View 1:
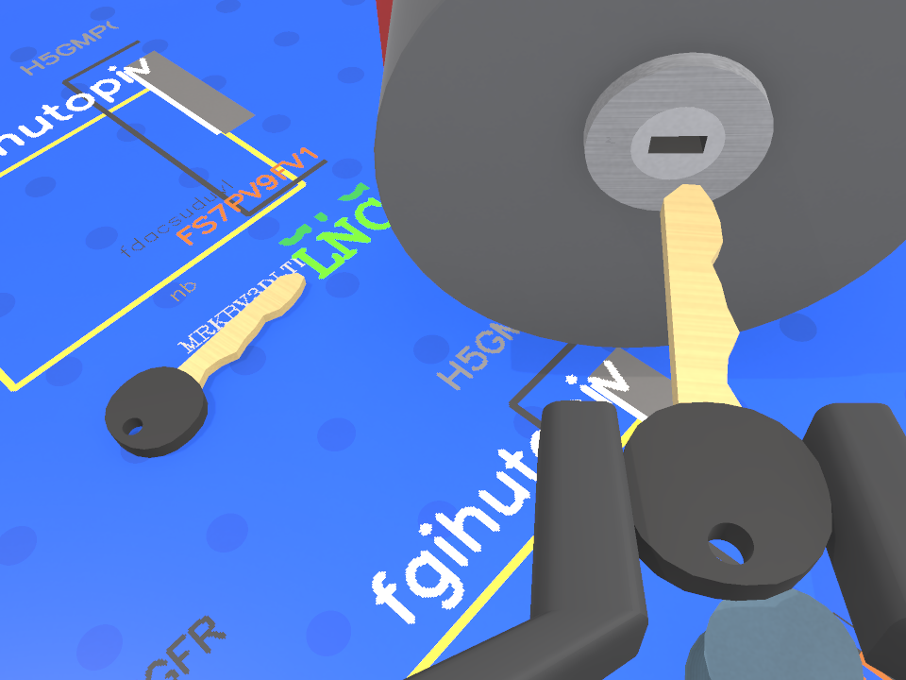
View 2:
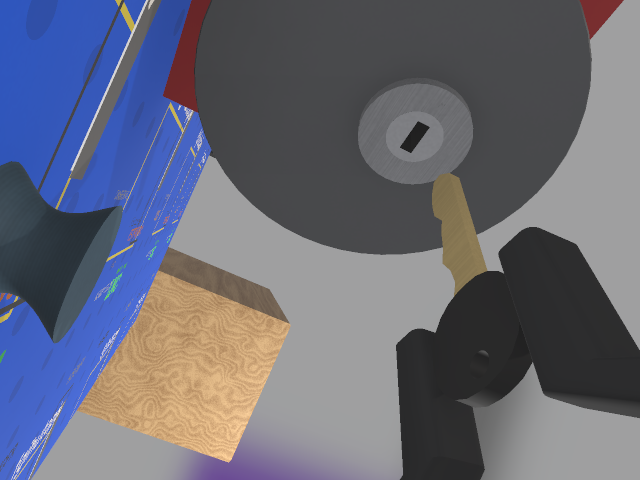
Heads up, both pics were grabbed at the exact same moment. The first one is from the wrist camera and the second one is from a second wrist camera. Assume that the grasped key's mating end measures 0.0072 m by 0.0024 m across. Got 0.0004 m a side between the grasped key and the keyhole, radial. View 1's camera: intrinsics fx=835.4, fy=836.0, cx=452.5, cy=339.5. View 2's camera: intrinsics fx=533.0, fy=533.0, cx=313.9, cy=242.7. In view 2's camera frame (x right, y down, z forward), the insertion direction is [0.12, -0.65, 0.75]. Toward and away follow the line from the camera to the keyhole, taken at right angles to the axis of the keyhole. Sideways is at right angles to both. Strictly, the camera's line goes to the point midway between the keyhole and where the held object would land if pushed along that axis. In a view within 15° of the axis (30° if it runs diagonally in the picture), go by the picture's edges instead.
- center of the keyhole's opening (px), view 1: (677, 144)
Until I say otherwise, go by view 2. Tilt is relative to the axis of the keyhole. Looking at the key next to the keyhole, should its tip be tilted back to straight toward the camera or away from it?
Its tip should be tilted back toward the camera.
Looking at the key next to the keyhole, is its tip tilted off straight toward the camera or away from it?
Its tip is tilted off away from the camera.
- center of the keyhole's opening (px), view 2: (414, 137)
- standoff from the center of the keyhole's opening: 15.5 mm
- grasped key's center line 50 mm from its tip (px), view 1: (727, 562)
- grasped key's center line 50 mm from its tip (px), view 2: (491, 374)
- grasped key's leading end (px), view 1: (689, 192)
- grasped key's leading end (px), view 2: (441, 180)
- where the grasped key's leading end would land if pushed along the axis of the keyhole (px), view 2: (438, 142)
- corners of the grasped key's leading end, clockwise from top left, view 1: (682, 184), (700, 185), (695, 199), (678, 198)
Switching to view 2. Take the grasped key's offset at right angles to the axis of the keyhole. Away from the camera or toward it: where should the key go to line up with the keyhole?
Toward it
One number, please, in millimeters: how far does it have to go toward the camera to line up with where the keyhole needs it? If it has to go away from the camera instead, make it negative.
+2.1 mm
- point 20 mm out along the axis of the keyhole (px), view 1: (697, 247)
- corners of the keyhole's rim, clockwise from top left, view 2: (418, 120), (430, 127), (411, 153), (399, 147)
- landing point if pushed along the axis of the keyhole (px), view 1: (674, 113)
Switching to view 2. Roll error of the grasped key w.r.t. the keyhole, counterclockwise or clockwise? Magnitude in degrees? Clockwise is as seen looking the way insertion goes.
clockwise, 2°
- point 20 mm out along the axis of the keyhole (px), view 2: (416, 187)
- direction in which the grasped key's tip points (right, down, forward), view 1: [0.11, -0.77, 0.63]
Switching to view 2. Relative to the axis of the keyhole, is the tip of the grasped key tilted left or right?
left
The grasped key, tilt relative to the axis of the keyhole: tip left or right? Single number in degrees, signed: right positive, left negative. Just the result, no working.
-5
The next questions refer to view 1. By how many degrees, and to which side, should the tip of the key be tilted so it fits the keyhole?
3° to the left
